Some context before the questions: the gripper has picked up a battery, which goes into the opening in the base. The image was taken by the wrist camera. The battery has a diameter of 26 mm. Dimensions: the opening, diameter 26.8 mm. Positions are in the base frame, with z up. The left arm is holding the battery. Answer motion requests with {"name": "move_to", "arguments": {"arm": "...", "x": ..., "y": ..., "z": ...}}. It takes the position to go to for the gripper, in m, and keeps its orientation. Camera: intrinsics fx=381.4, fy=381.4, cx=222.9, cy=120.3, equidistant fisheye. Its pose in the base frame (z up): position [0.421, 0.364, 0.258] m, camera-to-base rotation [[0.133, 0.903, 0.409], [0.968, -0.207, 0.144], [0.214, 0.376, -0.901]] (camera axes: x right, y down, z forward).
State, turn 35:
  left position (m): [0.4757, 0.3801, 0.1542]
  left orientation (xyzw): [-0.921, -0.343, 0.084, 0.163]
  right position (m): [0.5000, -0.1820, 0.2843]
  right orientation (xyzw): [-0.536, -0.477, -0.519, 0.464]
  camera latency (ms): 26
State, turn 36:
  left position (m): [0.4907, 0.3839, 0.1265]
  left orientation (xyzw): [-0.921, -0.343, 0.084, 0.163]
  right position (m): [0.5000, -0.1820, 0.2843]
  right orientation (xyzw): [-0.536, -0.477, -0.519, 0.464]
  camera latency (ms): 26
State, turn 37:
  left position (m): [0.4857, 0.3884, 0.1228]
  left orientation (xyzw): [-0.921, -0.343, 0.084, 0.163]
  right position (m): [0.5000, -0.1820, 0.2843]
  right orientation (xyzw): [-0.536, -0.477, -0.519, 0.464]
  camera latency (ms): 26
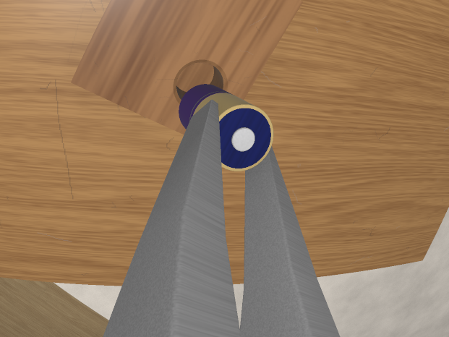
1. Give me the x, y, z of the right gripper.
[0.5000, -0.1820, 0.2843]
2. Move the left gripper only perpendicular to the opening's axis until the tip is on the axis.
{"name": "move_to", "arguments": {"arm": "left", "x": 0.4827, "y": 0.3916, "z": 0.1228}}
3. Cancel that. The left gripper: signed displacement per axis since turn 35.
[0.0100, 0.0083, -0.0314]
